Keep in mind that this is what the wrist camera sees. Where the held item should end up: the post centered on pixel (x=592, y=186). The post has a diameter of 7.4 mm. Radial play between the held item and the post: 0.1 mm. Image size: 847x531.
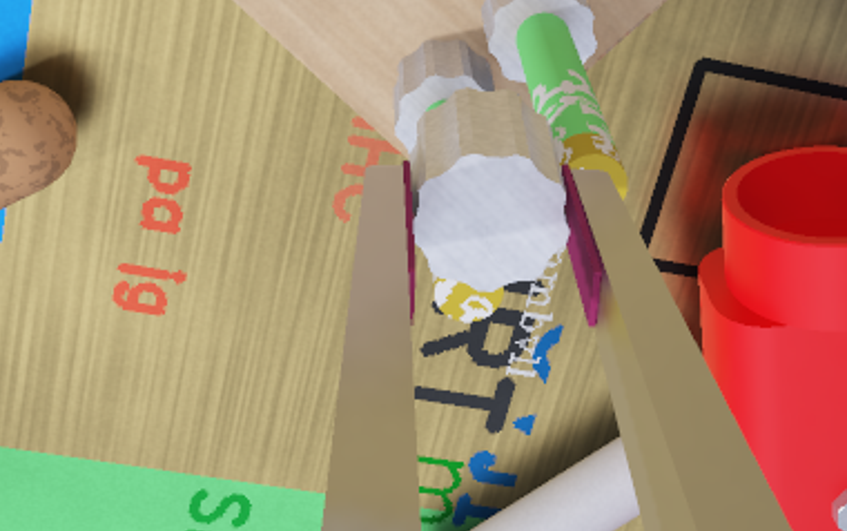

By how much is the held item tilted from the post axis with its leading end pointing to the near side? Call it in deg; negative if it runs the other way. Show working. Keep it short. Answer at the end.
If it were straight, the held item would be seen about 26° from end-on
It's seen about 28° from end-on
Its tail end leans 28 - 26 = 2° to the far side, so its leading end points to the near side
So: +2
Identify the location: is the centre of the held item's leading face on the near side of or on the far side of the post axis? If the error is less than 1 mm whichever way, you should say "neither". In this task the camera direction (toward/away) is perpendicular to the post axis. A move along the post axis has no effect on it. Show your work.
Leading end at [482, 150], post at [592, 186]
Gap along the axis ≈ 0.5 mm
Pushed straight on, it lands at [481, 148]
Its miss has a component of 64.1 px to the near side
Scale that way ≈ 8.65 px/mm
Offset = 64.1 / 8.65 = 7.4 mm
So: near side
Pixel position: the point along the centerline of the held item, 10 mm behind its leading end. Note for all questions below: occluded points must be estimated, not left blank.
[487, 199]
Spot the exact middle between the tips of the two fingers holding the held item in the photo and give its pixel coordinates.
[484, 186]
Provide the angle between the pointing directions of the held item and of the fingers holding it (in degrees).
3 degrees
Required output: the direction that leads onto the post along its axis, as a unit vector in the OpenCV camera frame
[-0.08, -0.37, 0.92]
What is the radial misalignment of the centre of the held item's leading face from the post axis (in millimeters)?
12.6 mm
